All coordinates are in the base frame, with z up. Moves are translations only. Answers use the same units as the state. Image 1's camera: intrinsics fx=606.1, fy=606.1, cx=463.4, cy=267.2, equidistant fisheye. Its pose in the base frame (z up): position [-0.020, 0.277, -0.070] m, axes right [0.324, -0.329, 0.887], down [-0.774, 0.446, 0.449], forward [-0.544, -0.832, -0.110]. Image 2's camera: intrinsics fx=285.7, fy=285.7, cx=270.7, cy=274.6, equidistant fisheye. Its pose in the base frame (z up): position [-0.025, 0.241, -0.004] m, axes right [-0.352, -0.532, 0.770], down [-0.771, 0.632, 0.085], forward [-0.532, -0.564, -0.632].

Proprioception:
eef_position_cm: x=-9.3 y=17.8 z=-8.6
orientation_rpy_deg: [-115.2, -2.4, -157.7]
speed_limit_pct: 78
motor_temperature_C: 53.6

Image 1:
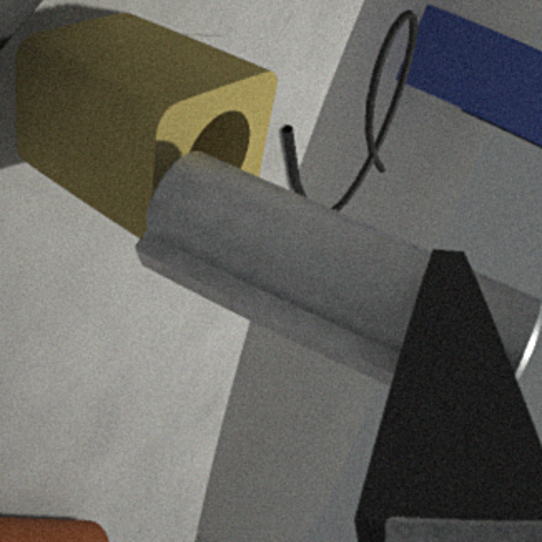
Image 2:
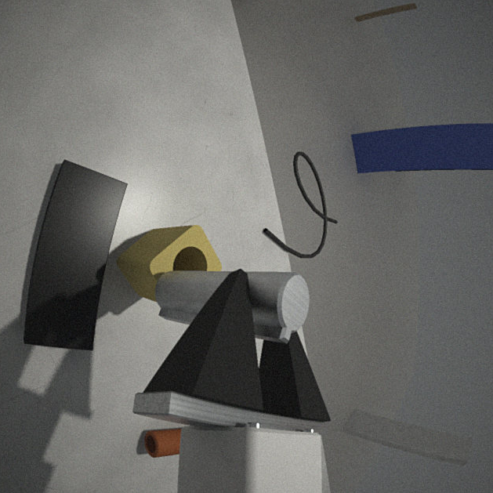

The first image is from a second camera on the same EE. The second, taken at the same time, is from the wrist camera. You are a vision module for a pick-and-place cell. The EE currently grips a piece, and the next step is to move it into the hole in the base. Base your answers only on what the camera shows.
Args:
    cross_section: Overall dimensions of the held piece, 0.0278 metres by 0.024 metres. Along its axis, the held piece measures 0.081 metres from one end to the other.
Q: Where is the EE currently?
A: x=-9.3 y=17.8 z=-8.6
